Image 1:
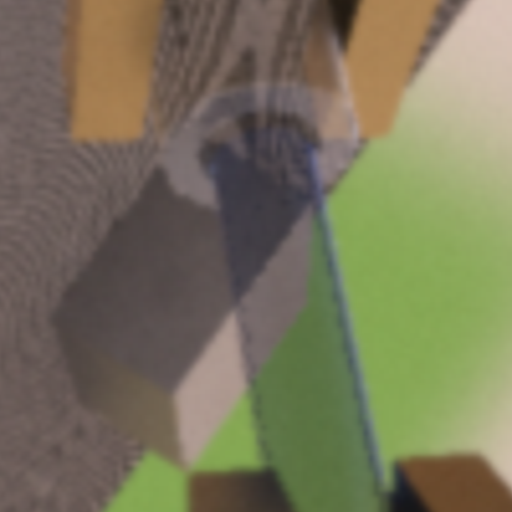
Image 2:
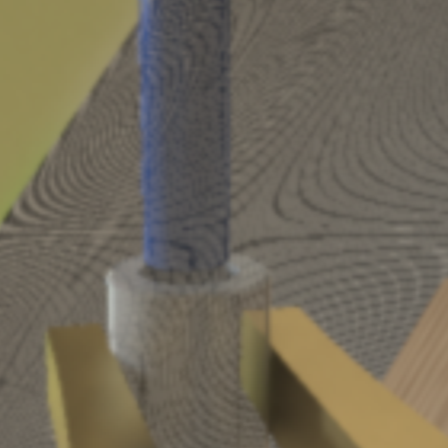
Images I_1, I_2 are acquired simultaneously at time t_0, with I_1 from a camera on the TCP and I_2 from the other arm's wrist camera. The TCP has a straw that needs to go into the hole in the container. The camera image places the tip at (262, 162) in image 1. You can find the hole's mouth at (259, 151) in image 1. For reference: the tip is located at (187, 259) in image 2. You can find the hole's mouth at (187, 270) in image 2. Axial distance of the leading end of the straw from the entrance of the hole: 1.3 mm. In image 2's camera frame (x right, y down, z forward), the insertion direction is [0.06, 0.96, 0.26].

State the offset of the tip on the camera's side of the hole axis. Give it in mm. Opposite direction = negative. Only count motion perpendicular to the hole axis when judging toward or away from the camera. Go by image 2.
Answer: 0
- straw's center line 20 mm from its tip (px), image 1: (298, 351)
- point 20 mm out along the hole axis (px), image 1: (295, 338)
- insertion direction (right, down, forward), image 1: [-0.10, -0.84, 0.53]
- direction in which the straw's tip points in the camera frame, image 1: [-0.10, -0.84, 0.53]
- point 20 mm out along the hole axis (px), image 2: (185, 90)
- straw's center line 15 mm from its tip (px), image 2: (185, 124)
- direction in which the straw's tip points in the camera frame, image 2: [0.06, 0.96, 0.26]
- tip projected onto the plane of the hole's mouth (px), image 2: (187, 270)
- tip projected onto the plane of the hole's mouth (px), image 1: (260, 150)
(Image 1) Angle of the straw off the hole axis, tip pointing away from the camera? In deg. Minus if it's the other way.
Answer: 0.0
